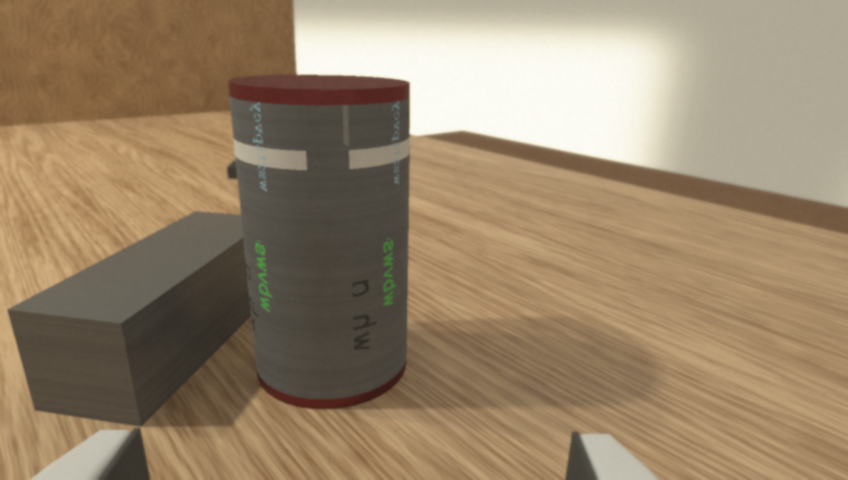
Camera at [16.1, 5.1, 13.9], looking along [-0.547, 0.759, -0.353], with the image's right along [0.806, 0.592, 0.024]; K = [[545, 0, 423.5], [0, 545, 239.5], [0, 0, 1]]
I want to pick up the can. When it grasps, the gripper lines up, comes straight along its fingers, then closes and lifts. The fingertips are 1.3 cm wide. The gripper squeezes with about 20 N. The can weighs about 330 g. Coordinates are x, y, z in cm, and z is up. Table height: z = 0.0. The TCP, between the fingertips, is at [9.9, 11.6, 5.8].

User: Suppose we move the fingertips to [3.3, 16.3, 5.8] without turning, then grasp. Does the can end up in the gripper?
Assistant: No

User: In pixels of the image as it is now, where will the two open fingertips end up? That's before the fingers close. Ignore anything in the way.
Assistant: [181, 286] and [436, 289]

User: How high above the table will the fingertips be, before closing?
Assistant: 5.8 cm

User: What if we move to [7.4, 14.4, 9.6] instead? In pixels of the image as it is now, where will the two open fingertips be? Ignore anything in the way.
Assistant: [183, 218] and [535, 224]

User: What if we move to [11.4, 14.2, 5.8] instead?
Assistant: [297, 414] and [674, 418]

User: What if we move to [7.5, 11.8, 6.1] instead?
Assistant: [97, 392] and [474, 395]
